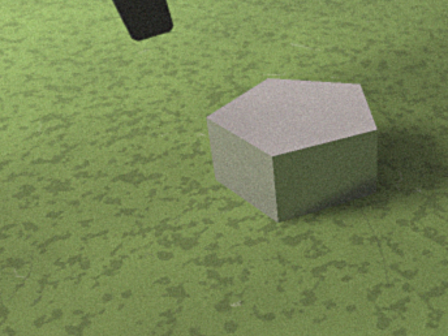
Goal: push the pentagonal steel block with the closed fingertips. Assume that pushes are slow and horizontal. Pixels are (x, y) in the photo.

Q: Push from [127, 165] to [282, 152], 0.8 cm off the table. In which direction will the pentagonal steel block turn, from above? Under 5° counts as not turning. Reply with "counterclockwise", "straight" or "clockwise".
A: straight
